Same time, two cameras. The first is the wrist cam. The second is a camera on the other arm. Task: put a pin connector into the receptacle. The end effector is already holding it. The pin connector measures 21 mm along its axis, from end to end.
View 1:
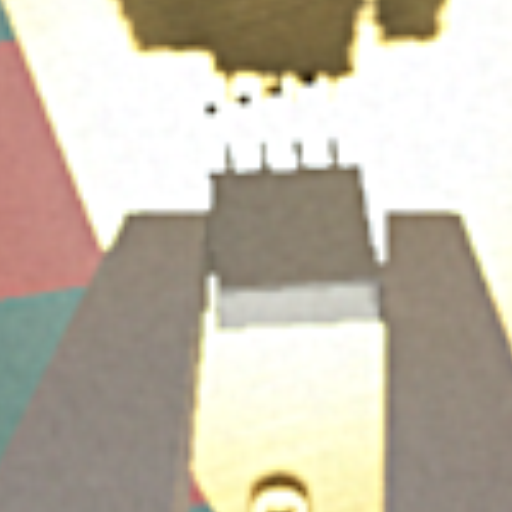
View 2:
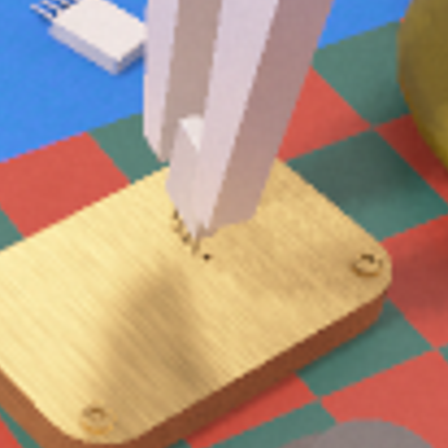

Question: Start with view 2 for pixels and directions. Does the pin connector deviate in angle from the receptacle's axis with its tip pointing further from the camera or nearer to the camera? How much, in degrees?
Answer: Further, 3 degrees
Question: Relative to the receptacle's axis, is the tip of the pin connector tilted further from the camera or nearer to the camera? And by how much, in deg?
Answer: Further, 3 degrees
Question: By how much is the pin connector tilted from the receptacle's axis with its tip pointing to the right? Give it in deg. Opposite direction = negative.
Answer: -1
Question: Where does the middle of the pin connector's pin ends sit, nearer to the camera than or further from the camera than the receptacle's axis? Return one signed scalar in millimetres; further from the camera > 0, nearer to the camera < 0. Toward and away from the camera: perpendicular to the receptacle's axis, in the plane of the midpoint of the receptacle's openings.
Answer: -2.4
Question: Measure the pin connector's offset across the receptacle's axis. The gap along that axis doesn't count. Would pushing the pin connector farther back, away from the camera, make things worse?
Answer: No
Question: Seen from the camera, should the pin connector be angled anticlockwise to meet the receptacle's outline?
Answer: Yes
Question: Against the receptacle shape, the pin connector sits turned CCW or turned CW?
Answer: CW
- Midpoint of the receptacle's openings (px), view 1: [260, 95]
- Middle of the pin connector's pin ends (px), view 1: [279, 143]
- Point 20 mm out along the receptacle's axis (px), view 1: [259, 242]
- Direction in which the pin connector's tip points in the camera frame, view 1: [-0.09, -0.39, 0.92]
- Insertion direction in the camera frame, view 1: [-0.04, -0.39, 0.92]
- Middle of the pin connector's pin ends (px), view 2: [183, 238]
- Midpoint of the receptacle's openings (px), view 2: [190, 242]
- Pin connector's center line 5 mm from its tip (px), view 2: [188, 216]
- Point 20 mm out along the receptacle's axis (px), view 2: [208, 149]
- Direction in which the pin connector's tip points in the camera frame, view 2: [-0.03, 0.64, 0.76]
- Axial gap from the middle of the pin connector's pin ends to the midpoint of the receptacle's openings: 3.1 mm
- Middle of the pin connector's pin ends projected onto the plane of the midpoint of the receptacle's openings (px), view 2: [180, 251]
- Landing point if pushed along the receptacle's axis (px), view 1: [279, 122]
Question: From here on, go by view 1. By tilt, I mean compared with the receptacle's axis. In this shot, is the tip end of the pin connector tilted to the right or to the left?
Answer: It's tilted to the left.
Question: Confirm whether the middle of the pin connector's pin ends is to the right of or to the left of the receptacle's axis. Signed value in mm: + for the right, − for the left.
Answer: 1.4
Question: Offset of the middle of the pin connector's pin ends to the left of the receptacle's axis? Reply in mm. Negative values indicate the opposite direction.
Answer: -1.4
